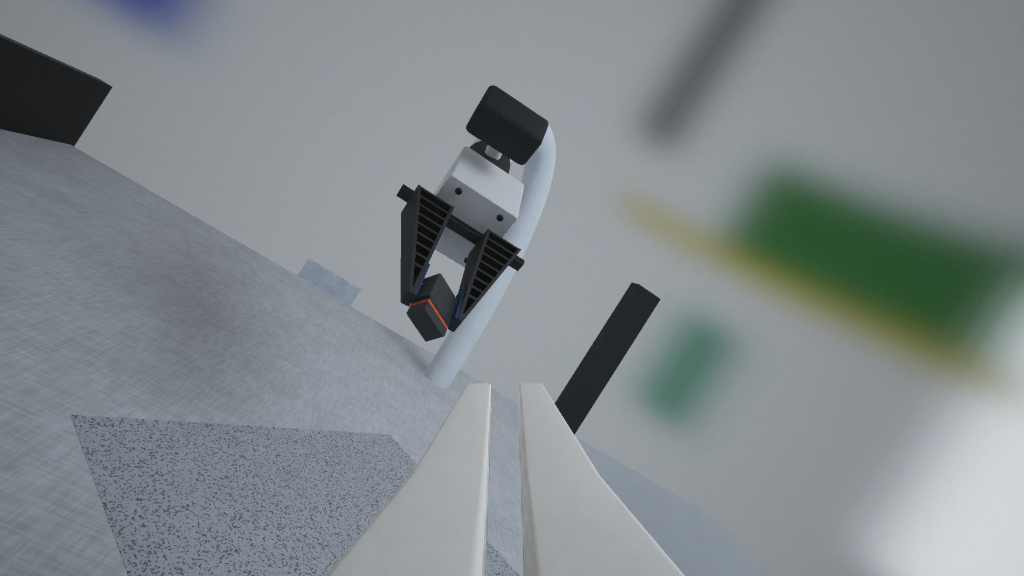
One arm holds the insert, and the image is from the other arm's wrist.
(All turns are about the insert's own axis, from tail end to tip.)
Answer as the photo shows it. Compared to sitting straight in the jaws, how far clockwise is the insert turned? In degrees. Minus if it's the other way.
+30.4
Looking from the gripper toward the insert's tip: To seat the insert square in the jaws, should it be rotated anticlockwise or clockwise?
clockwise
